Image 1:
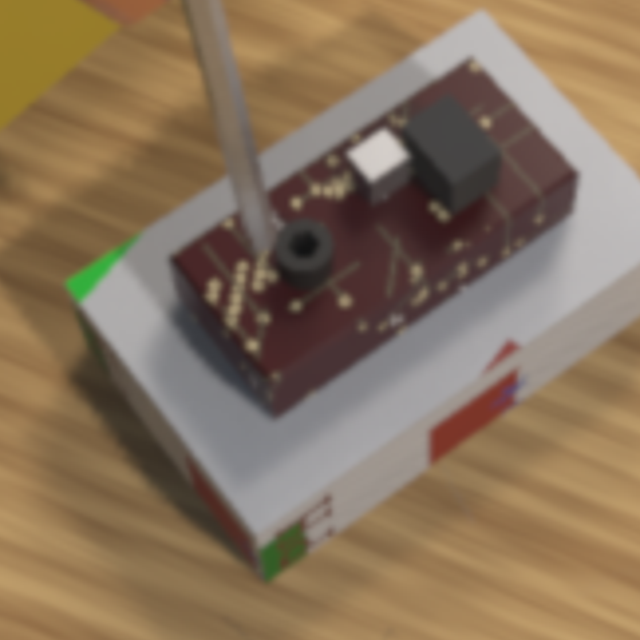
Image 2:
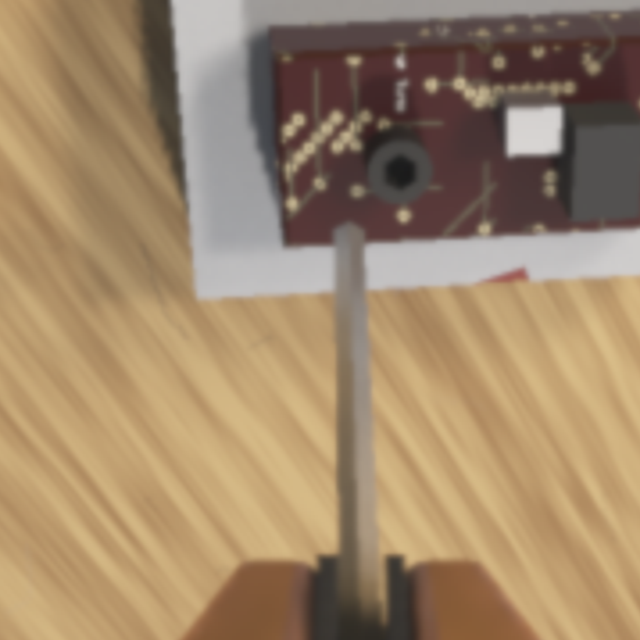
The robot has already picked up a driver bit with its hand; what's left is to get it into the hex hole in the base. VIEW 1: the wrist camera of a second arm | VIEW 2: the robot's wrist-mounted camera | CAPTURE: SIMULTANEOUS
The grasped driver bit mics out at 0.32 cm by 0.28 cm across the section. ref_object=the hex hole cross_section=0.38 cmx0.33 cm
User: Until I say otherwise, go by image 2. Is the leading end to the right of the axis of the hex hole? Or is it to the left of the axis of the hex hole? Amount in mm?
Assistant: left, 6.3 mm
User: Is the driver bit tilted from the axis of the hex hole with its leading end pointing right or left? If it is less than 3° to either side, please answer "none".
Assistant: right
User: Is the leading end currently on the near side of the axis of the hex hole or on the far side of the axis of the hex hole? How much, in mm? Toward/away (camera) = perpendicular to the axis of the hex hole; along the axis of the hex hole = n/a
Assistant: far side, 0.3 mm
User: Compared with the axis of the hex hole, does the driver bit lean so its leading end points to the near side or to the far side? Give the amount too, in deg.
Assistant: near side, 1°
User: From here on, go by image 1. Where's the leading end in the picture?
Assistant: (262, 239)
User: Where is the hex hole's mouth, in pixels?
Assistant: (303, 244)
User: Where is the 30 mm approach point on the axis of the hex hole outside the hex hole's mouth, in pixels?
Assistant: (289, 100)
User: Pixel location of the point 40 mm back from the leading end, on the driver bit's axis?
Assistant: (214, 55)
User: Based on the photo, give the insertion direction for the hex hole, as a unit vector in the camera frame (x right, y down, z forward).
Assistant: [0.03, 0.43, 0.90]
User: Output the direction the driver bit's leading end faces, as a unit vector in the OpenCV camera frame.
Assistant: [0.07, 0.35, 0.93]
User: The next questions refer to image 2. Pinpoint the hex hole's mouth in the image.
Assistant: (400, 172)
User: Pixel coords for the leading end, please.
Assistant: (348, 237)
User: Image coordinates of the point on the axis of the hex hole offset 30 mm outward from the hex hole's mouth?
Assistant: (441, 296)
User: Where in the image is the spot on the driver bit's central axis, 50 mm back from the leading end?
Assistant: (358, 546)
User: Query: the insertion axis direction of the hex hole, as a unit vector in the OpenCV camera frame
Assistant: [-0.09, -0.56, 0.82]
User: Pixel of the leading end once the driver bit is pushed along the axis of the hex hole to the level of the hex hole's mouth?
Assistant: (338, 194)
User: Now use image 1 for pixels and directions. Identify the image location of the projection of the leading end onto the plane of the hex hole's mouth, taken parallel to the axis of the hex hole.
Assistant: (268, 287)
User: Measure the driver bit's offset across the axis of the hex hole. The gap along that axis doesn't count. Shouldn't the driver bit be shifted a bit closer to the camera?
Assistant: No
